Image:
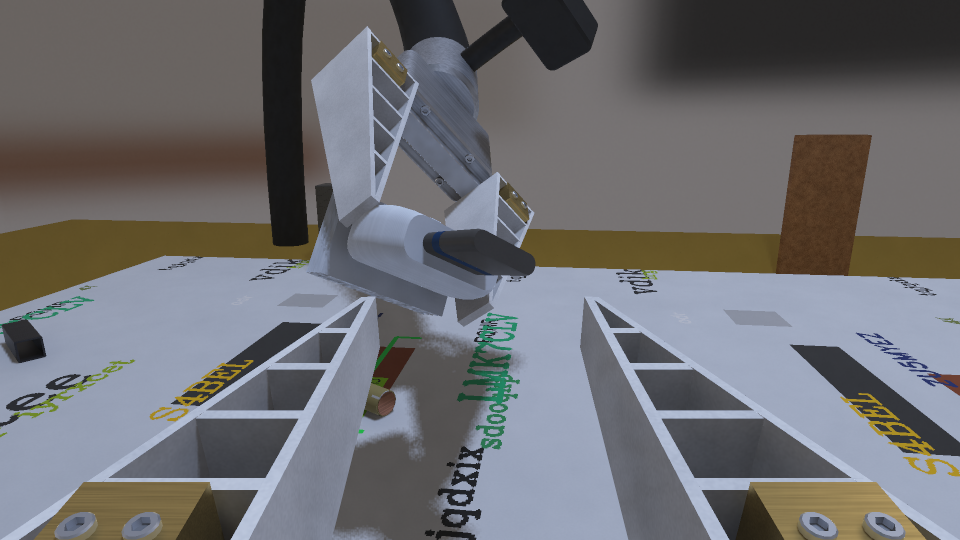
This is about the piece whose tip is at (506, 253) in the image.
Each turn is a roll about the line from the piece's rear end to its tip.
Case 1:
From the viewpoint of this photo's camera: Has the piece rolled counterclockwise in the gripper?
yes

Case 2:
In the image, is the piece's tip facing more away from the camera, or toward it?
toward
